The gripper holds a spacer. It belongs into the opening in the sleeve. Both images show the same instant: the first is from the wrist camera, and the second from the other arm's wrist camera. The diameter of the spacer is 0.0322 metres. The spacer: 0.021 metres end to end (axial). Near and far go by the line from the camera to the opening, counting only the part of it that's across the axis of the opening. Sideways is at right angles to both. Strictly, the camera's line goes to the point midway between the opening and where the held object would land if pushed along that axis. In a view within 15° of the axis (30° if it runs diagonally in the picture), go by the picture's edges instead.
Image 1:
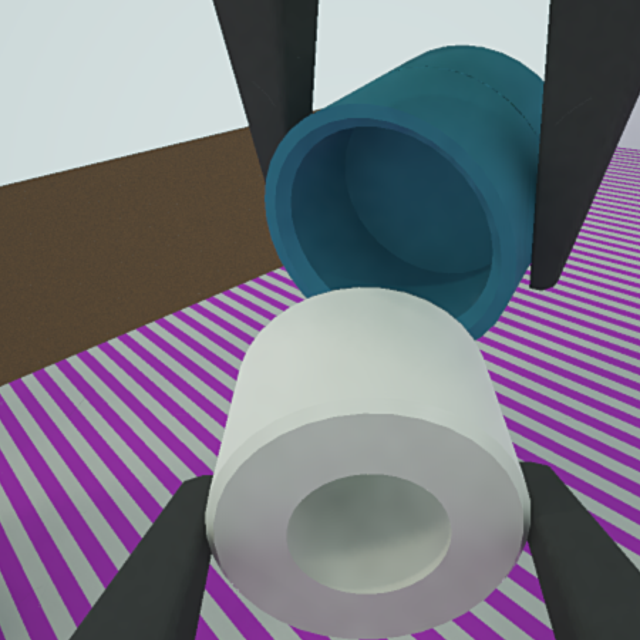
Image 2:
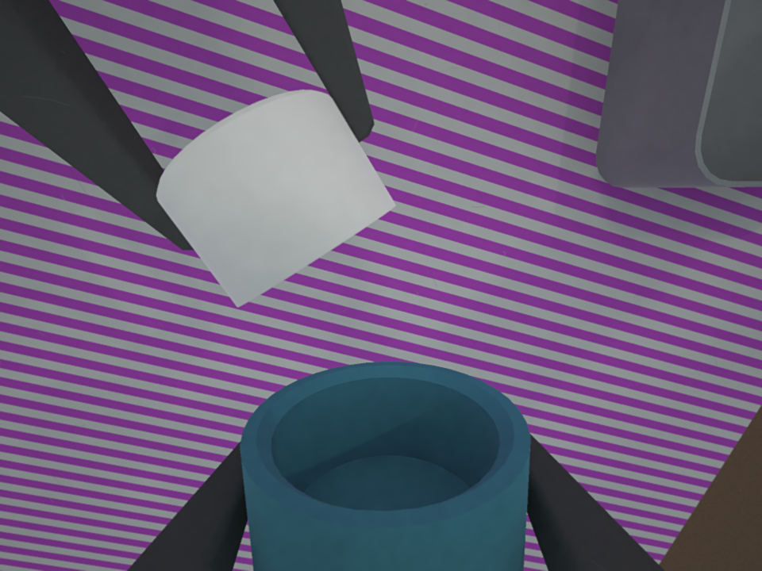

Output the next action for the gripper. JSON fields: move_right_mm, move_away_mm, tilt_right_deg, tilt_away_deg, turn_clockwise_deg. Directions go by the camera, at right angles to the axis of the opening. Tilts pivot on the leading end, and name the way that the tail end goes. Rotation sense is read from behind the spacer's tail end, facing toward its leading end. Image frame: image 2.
{"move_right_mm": 10.2, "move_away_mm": -8.3, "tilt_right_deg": 30, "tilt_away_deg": 0, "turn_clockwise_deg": 0}
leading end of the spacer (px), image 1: (363, 397)
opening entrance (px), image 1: (378, 238)
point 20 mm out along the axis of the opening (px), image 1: (312, 303)
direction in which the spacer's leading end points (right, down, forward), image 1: [-0.02, -0.38, 0.93]
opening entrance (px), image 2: (384, 413)
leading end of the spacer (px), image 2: (318, 254)
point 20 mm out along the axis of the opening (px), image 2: (381, 298)
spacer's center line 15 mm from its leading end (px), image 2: (268, 179)
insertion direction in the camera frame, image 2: [0.03, 0.98, 0.18]
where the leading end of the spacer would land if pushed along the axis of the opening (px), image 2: (326, 394)
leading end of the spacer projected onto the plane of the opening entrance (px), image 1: (442, 289)
